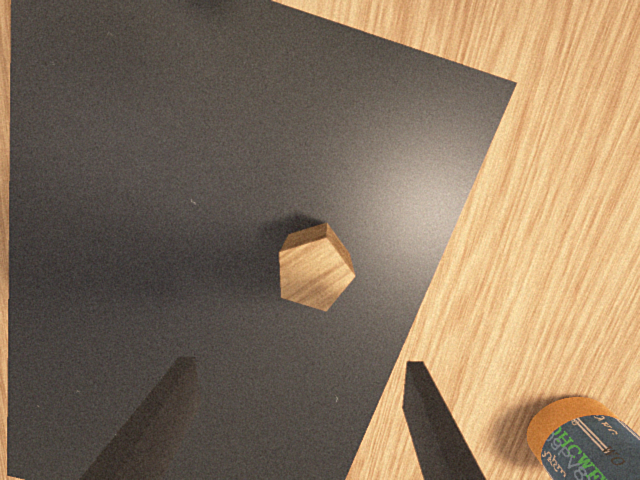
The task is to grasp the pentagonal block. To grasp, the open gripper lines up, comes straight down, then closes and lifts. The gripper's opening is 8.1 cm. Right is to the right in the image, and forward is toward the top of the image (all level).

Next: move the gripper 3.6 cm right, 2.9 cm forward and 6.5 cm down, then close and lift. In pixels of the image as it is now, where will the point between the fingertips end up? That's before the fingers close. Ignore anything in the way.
(371, 260)

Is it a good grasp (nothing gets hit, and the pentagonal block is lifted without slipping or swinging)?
No

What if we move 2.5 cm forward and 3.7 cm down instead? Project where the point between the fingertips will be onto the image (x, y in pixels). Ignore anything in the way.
(306, 286)

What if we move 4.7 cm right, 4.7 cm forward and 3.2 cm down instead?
(408, 245)
